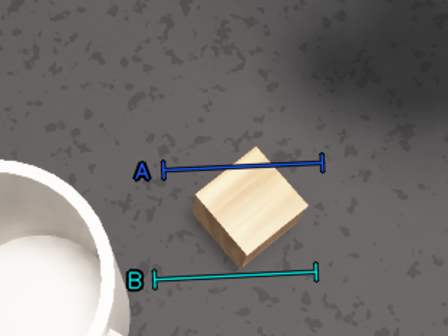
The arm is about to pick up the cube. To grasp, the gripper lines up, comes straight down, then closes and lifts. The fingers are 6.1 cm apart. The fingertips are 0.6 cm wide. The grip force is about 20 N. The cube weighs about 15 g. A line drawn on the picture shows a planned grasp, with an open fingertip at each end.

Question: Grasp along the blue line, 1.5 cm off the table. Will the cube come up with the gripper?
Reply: No.
